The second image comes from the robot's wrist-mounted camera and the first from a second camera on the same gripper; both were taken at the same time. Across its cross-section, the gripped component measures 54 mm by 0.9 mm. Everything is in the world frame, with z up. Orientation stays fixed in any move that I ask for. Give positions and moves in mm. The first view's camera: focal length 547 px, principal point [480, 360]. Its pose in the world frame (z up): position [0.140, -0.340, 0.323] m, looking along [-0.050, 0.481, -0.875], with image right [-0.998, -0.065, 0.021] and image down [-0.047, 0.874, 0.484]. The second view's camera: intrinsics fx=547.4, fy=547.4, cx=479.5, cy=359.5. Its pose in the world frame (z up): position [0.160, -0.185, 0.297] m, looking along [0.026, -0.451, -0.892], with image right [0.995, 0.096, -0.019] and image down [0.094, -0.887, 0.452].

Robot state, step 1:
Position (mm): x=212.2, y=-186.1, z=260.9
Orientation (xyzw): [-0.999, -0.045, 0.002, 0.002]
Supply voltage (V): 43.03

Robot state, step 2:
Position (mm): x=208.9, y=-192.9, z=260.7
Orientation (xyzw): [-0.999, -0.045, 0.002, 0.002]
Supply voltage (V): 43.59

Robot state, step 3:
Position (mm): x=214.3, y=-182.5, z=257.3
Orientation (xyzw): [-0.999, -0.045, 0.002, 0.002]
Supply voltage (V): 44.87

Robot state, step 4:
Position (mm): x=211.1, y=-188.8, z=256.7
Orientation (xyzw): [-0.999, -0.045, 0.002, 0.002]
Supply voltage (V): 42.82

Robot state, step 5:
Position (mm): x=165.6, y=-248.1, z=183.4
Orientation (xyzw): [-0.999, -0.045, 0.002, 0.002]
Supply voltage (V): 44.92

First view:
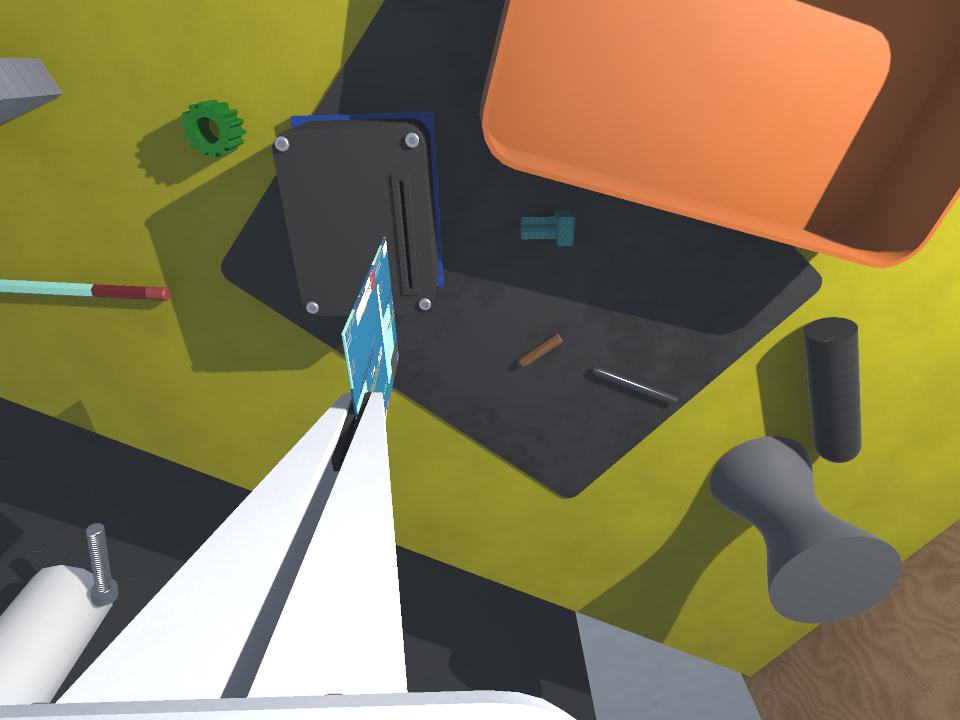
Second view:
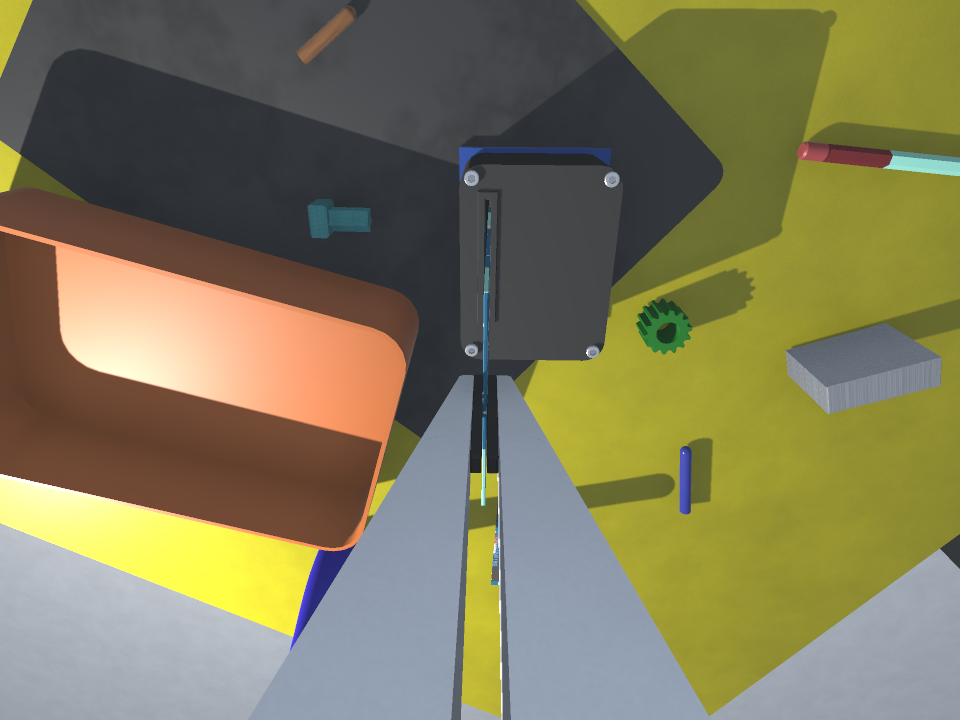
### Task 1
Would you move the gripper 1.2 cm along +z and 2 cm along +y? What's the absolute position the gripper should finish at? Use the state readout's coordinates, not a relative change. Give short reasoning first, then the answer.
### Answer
Now at x=165.6, y=-248.1, z=183.4
Move by x=0.0, y=20.0, z=12.0
x: 165.6 + 0.0 = 165.6
y: -248.1 + 20.0 = -228.1
z: 183.4 + 12.0 = 195.4
Answer: x=165.6, y=-228.1, z=195.4

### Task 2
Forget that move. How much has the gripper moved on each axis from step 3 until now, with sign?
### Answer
x=-48.7, y=-65.6, z=-73.9
